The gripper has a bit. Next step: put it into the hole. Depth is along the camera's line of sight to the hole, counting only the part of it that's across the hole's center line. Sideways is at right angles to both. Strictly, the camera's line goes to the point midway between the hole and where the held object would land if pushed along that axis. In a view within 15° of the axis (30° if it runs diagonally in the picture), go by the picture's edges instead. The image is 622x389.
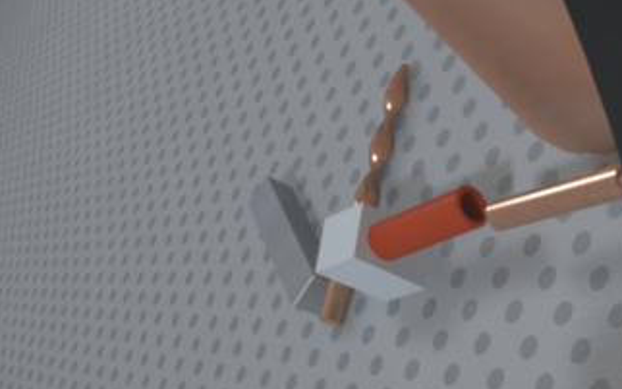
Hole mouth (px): (473, 206)
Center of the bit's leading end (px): (494, 216)
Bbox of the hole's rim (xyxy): [460, 190, 485, 221]
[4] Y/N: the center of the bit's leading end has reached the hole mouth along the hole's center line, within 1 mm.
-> No
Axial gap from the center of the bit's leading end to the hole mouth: 8 mm
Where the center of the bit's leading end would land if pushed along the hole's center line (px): (465, 228)
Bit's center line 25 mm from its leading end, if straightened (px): (593, 179)
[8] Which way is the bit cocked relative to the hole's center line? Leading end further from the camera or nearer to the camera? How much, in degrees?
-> Nearer, 1°
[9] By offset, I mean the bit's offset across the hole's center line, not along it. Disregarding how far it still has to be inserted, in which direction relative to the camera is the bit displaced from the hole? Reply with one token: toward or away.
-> toward
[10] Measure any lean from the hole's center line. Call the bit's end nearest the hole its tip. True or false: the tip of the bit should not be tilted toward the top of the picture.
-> True
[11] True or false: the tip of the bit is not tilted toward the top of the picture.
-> False
